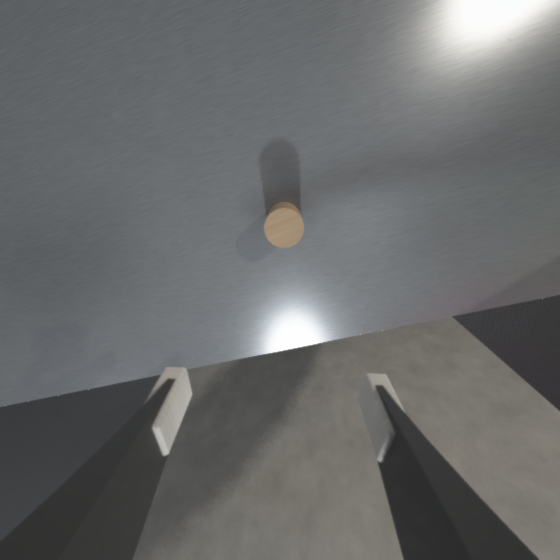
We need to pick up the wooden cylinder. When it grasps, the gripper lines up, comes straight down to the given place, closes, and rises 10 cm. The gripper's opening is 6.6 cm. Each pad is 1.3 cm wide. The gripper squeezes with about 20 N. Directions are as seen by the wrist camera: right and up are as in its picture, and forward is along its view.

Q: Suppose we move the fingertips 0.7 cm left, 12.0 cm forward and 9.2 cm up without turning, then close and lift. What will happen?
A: It's held firmly, and lifts cleanly.

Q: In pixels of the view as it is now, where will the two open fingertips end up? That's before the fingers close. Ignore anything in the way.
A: (234, 223) and (305, 225)

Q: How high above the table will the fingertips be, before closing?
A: 1.4 cm

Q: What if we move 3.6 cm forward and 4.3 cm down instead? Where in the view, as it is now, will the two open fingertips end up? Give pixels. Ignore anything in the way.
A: (216, 429) and (336, 433)

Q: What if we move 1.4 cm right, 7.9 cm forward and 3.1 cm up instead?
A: (252, 291) and (340, 294)
